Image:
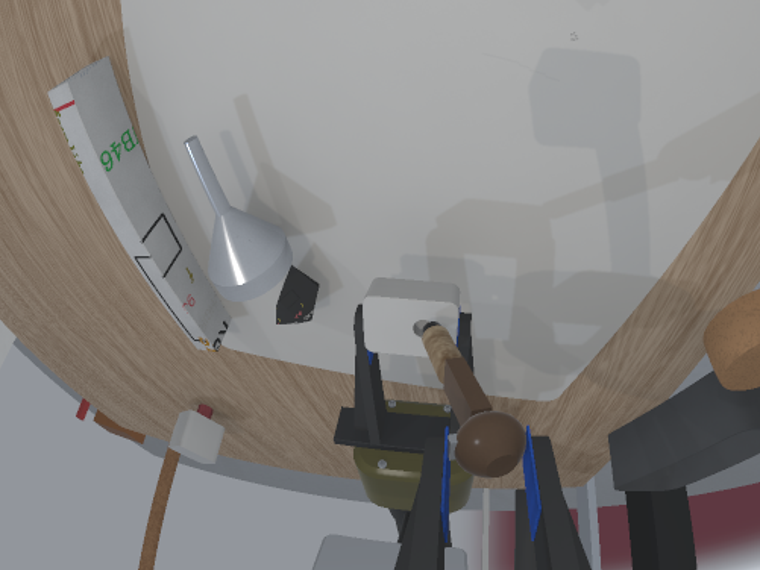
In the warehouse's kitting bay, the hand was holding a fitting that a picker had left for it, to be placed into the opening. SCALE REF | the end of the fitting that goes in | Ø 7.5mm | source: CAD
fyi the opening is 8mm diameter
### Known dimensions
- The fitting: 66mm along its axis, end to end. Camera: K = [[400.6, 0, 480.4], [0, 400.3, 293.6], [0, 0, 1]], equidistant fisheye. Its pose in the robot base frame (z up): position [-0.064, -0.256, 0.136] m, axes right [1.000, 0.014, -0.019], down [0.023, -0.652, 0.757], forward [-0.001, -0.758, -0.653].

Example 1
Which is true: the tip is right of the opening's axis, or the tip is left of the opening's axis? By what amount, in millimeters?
Right, 3.0 mm

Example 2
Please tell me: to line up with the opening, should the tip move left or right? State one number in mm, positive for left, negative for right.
3.0

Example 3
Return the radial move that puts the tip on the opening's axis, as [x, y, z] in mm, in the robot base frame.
[-3.4, -1.9, 0.8]

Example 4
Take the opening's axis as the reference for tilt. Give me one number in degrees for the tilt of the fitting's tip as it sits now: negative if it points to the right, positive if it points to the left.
+19°

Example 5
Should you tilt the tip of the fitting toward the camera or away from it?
toward

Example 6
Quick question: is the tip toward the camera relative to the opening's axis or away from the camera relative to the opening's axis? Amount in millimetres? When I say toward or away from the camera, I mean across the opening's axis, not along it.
Toward, 2.6 mm

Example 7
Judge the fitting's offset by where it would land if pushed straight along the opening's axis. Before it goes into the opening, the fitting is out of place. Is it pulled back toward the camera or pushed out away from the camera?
Pulled back

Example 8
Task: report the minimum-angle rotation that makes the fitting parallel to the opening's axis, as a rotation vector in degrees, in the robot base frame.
[1, -18, 7]

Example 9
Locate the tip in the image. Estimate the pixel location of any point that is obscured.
x=431, y=329

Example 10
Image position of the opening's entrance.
x=423, y=329

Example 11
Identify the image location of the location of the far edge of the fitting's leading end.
x=430, y=338

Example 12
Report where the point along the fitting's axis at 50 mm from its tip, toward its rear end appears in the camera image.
x=479, y=423

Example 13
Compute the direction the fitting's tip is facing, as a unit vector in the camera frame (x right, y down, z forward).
[-0.35, -0.43, 0.83]

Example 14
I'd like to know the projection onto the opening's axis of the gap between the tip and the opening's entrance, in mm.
3.4 mm

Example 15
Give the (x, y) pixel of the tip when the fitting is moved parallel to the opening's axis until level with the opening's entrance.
x=432, y=324

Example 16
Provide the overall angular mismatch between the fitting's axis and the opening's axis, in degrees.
19 deg
